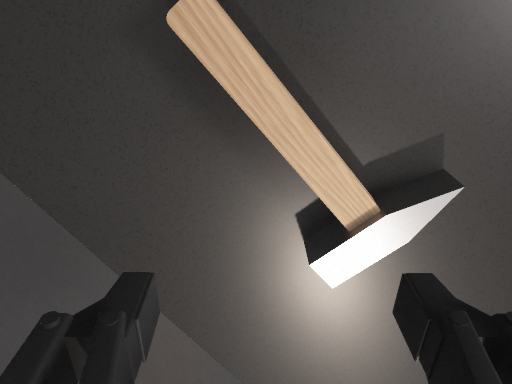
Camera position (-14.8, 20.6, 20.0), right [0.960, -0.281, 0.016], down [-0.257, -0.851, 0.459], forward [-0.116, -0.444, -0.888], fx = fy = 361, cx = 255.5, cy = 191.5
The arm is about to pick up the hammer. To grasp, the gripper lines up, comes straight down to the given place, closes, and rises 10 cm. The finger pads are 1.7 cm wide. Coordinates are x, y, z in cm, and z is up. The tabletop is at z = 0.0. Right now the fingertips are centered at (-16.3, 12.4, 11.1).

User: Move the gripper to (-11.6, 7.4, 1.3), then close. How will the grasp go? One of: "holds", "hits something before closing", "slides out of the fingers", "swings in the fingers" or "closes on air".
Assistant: holds

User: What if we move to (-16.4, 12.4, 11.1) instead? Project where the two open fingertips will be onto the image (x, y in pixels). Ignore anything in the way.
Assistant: (155, 293) and (394, 293)

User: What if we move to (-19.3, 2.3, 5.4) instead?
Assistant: (199, 359) and (329, 358)

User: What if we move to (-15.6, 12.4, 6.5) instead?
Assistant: (195, 214) and (373, 215)

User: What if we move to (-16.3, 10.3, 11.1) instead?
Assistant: (181, 335) and (403, 335)

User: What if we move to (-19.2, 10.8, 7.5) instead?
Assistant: (129, 275) and (305, 276)

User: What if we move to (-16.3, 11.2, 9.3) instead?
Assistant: (181, 281) and (382, 282)
